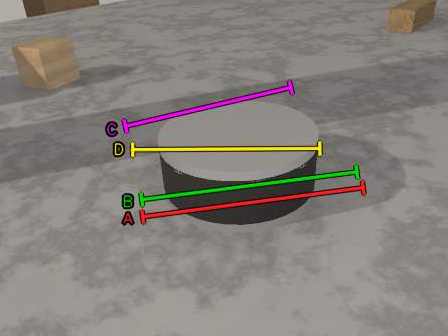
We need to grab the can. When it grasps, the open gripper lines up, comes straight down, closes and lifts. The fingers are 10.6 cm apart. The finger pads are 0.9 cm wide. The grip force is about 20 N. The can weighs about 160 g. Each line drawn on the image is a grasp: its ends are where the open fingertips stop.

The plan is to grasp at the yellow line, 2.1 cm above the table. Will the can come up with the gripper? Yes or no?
Yes
